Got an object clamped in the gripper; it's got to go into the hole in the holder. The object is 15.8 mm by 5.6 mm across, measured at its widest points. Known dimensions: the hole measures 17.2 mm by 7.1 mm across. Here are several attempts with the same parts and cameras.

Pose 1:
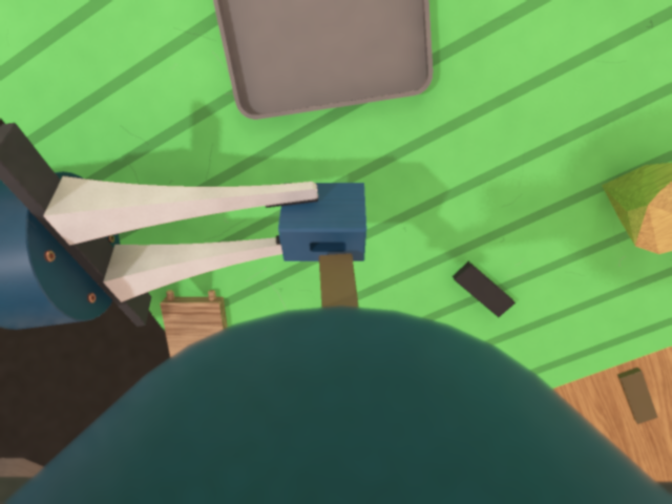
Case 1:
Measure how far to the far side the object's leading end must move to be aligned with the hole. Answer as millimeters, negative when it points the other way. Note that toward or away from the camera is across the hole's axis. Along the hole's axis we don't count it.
-2.5

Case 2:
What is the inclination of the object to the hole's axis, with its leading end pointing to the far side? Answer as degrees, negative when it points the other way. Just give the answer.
1

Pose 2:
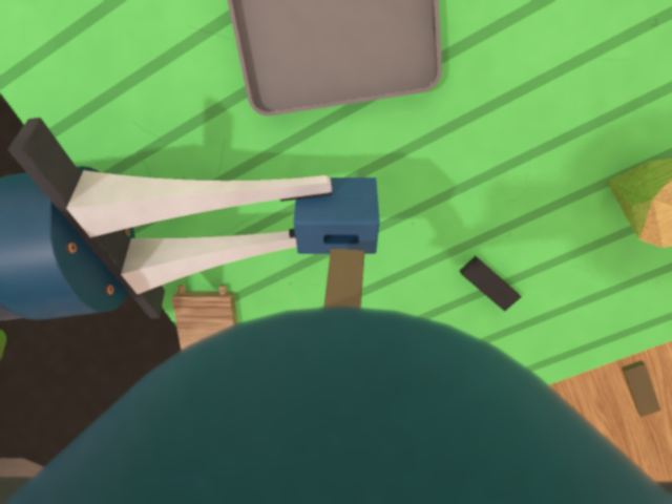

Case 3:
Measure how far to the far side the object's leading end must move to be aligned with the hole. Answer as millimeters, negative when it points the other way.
3.5

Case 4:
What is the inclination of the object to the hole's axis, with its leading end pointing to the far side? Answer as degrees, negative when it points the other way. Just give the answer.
-8

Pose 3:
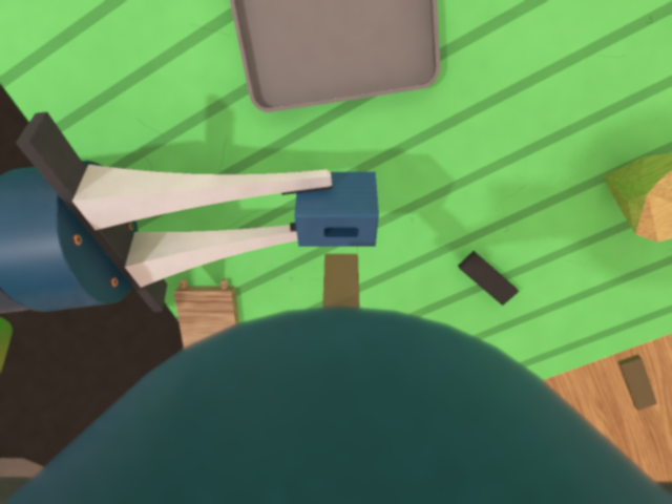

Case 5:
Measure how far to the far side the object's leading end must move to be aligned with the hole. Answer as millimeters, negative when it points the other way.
0.0

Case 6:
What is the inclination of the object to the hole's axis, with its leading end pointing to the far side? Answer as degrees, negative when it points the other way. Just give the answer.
0
